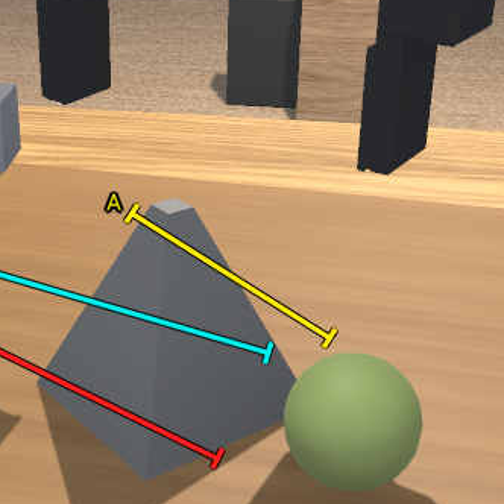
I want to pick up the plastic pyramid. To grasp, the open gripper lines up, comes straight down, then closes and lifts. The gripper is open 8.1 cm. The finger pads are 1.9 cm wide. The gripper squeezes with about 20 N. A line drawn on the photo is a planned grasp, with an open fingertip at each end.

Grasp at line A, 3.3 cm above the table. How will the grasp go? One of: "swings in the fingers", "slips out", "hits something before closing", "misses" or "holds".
holds
